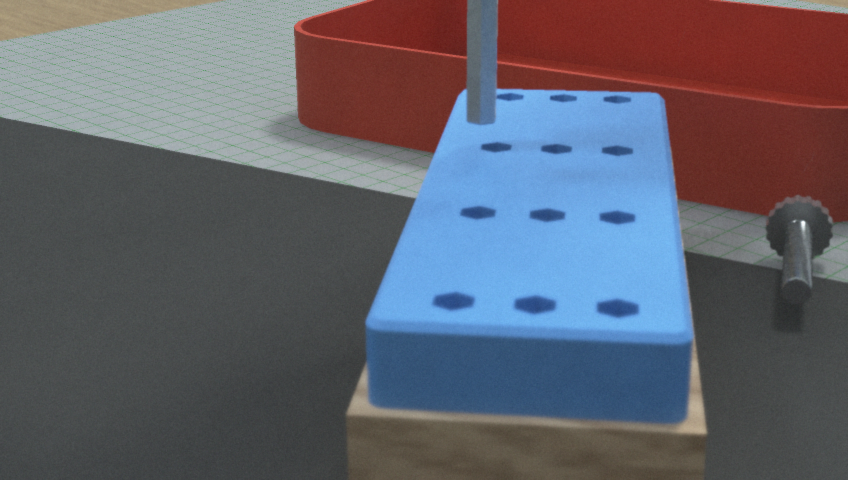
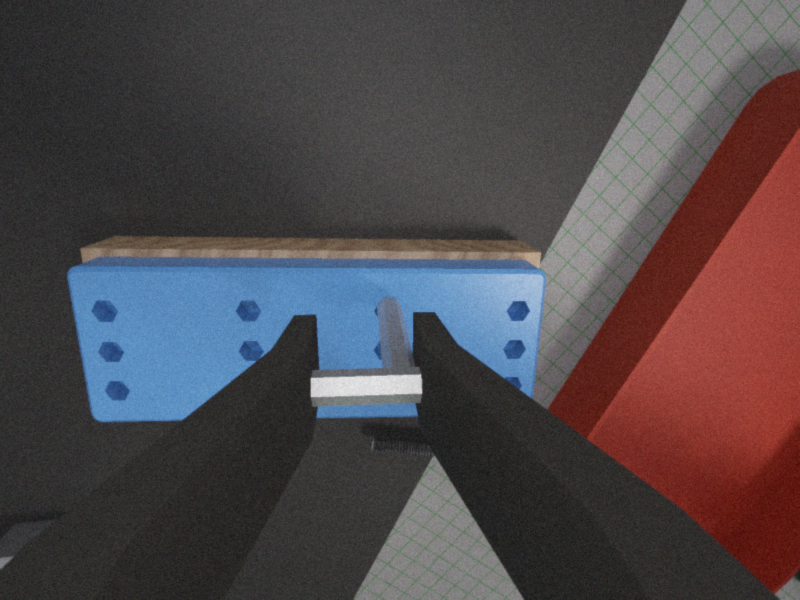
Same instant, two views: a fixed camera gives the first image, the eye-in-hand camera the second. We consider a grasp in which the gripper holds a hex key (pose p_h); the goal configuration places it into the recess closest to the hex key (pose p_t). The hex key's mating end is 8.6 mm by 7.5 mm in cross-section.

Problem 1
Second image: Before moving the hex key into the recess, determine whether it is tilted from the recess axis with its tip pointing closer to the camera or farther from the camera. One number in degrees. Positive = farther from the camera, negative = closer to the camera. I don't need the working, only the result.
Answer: 0

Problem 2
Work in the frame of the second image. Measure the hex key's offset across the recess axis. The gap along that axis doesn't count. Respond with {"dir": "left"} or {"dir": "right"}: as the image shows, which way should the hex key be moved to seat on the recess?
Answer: {"dir": "left"}

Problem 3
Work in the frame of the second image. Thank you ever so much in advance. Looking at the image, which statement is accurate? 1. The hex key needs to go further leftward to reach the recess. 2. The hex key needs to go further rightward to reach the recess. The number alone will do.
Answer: 1

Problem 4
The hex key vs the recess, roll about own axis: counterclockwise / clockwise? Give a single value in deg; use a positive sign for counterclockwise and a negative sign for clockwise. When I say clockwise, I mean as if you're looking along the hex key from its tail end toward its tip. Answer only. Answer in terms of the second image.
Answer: 1

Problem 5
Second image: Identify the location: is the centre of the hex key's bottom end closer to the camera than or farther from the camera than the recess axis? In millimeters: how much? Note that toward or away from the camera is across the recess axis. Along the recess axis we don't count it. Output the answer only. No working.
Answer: Closer, 3.9 mm
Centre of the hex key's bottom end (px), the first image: (481, 121)
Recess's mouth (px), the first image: (496, 147)
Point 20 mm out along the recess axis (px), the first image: (496, 73)
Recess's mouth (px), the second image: (386, 311)
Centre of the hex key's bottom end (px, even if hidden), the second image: (389, 306)
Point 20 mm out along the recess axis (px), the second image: (389, 329)
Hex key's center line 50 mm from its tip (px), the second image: (398, 365)
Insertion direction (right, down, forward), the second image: [-0.07, -0.29, 0.95]
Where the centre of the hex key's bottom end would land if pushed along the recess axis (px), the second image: (388, 300)
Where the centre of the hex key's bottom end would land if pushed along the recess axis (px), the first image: (481, 146)

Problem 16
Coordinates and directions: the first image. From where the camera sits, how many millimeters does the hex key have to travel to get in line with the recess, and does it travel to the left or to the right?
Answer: 4.0 mm, to the right

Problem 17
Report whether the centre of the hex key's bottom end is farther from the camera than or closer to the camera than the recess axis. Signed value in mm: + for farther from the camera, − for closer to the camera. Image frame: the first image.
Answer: 0.9

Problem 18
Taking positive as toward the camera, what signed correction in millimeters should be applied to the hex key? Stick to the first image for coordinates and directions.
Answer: +0.9 mm
